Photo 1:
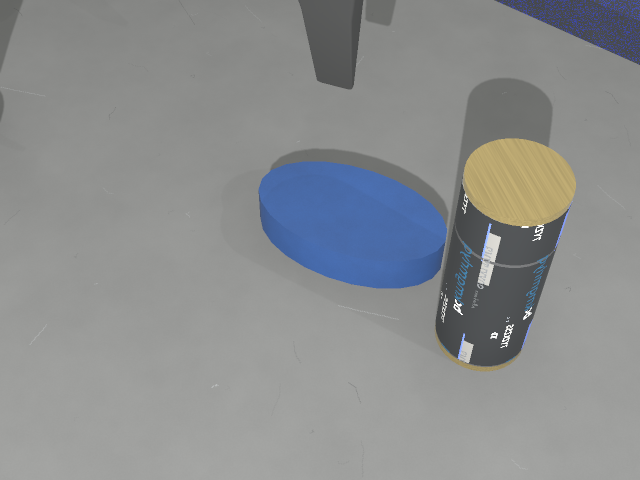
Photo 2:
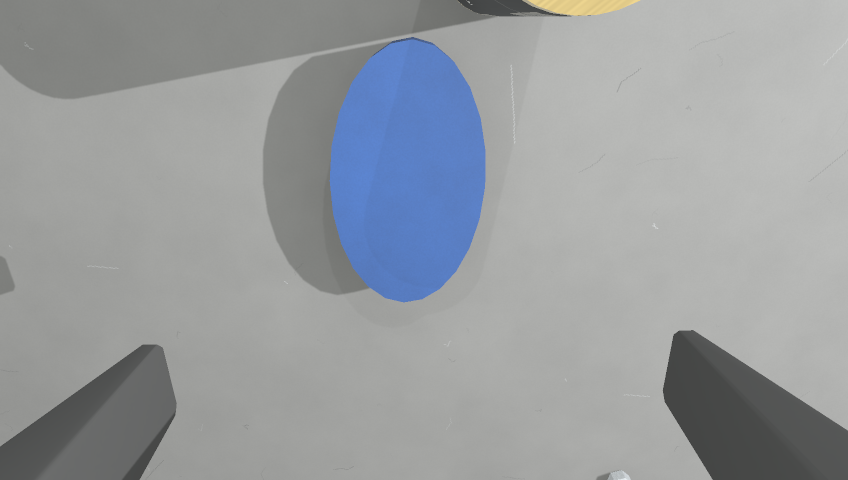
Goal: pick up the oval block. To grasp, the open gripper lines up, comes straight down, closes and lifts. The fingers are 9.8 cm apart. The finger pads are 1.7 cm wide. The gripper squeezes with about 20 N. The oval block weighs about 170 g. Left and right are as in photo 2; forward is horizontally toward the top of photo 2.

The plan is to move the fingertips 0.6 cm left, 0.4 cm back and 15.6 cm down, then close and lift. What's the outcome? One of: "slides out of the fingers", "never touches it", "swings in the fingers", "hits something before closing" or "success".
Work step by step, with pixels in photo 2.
Open fingertips: (298, 175) and (506, 170)
Their height above the table: 1.7 cm
Way in: clear.
The fingers overlap it by 1.0 cm from their tips.
Width at the pads: 7.0 cm
Once gripped, the pads press on it head-on.
Weight: about 170 g
Center of mass: (408, 175), 0.2 cm horizontally from the middle of where it's gripped
The pads can hold that.
Answer: success

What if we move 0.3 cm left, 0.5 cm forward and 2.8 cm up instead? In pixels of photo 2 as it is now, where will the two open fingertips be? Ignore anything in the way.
(59, 472) and (736, 452)

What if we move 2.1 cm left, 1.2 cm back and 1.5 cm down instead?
(116, 379) and (541, 367)

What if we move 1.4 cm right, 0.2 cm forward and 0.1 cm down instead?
(244, 362) and (738, 349)
